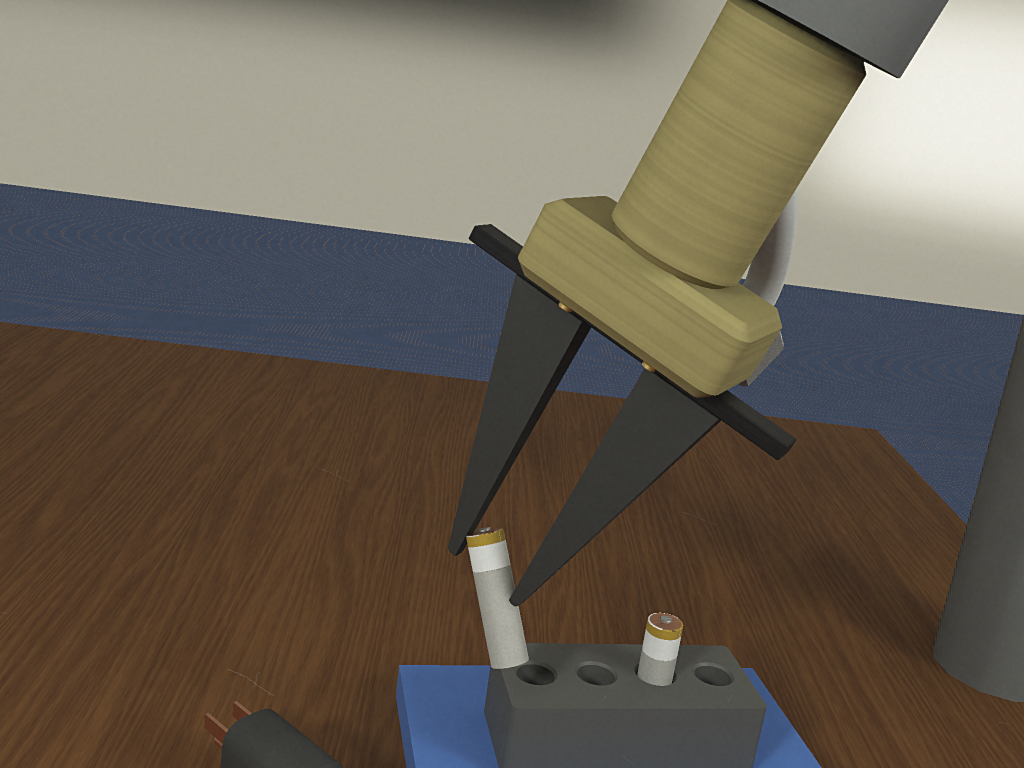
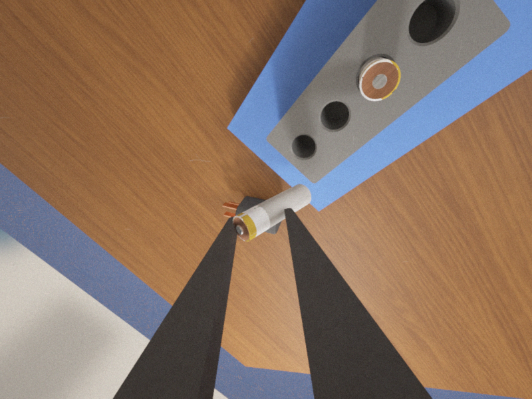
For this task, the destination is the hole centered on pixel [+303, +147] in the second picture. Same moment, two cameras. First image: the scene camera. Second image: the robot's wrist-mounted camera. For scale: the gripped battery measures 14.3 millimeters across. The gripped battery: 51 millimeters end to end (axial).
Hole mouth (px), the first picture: (535, 672)
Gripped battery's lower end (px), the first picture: (510, 664)
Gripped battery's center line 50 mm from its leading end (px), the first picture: (484, 531)
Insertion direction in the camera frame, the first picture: [-0.13, 0.95, 0.30]
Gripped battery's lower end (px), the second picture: (302, 194)
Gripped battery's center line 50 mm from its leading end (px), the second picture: (240, 229)
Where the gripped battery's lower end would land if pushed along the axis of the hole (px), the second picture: (306, 182)
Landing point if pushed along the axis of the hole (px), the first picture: (504, 701)
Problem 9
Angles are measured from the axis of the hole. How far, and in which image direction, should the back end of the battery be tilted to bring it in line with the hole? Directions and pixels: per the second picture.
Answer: 26° to the right
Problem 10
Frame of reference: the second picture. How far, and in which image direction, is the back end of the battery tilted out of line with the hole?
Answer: 26° to the left
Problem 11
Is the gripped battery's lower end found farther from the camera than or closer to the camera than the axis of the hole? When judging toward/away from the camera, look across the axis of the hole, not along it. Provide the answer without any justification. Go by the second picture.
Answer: Farther
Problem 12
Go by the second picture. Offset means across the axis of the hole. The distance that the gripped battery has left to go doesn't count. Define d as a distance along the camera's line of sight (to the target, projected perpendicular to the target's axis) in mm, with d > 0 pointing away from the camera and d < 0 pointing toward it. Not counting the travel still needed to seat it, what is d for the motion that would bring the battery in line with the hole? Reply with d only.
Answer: -22.2
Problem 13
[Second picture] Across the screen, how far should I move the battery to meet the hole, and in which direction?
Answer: 11.7 mm to the left
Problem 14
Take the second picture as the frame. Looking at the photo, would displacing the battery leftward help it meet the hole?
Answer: Yes
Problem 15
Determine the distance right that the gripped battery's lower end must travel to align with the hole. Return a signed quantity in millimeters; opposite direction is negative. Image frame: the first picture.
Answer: +10.2
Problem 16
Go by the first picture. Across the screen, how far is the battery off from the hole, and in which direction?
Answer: 10.2 mm to the left
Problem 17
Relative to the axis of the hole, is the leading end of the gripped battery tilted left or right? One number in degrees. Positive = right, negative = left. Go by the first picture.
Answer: +20
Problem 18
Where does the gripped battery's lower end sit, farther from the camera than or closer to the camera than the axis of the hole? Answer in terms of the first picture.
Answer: Closer
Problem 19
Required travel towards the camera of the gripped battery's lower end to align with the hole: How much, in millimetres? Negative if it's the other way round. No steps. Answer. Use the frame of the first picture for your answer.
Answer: -22.9
